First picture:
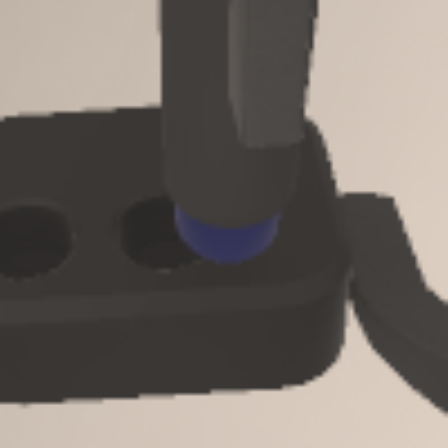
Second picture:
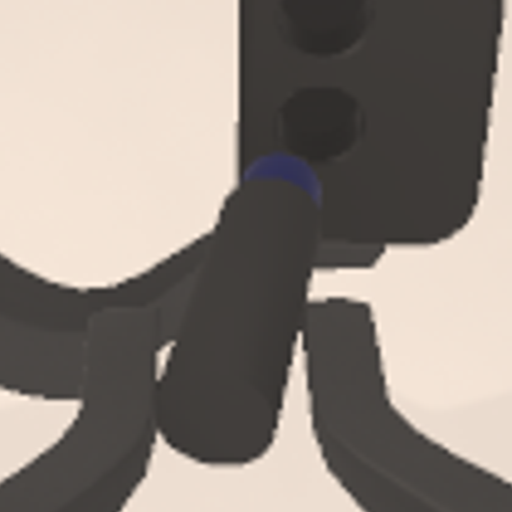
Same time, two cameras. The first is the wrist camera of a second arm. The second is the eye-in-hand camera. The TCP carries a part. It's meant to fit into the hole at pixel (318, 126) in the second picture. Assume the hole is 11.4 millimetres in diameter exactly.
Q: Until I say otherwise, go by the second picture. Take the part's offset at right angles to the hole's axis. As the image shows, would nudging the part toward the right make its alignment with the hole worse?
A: No
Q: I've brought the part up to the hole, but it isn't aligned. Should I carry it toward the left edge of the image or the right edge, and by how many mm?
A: The right edge, 5.5 mm
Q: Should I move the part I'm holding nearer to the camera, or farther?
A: I should move it nearer.
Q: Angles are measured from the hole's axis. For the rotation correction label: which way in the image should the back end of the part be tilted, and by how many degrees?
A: Right, 10°
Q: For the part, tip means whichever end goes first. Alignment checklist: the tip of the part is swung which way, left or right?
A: right
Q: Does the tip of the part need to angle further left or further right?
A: Further left
